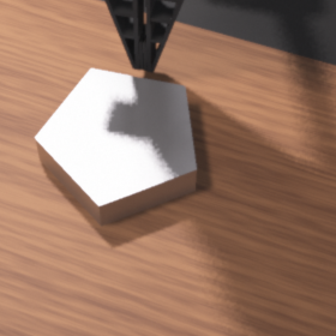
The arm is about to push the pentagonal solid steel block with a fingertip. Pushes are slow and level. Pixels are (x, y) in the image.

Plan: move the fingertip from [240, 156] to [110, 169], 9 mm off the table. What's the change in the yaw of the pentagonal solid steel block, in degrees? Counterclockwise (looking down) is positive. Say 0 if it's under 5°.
-35

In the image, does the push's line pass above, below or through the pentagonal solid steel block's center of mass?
Below it

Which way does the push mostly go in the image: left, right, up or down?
left
